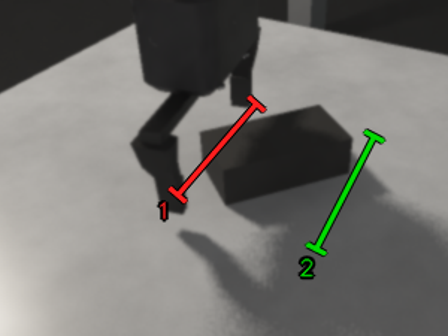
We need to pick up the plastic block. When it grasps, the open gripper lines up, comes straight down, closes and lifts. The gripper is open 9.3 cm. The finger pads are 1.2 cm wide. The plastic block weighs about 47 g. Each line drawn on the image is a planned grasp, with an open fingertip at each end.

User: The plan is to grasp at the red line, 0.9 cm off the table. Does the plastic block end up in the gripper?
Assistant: No
